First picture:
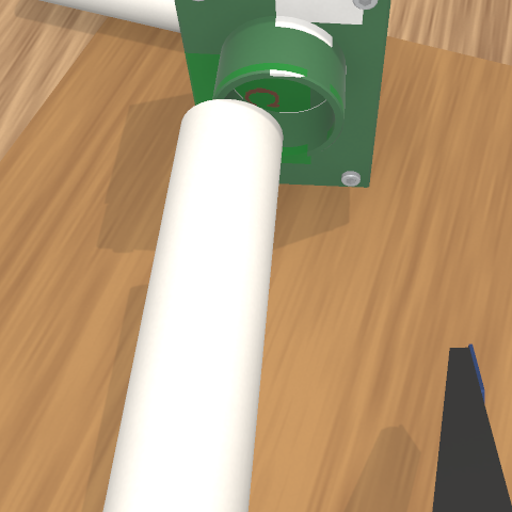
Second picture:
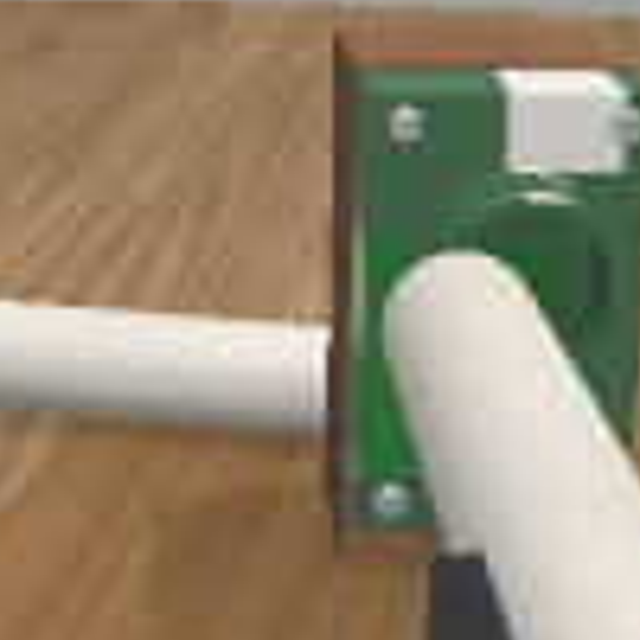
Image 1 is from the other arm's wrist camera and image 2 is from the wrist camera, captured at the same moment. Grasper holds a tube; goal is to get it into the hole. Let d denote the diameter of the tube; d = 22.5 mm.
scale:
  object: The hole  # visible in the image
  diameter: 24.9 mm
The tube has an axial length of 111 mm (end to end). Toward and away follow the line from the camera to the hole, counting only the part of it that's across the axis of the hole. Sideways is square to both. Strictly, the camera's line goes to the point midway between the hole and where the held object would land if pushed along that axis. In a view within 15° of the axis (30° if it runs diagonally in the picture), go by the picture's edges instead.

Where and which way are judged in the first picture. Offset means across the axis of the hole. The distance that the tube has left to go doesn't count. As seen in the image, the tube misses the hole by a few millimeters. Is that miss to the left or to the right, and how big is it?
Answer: To the left, 9.4 mm
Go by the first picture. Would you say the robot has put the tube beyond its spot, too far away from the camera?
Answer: Yes
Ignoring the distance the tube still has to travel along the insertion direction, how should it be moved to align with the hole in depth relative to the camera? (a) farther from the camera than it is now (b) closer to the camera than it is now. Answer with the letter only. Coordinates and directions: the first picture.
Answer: b
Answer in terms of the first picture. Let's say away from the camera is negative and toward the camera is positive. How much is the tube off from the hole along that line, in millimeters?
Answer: -6.8 mm
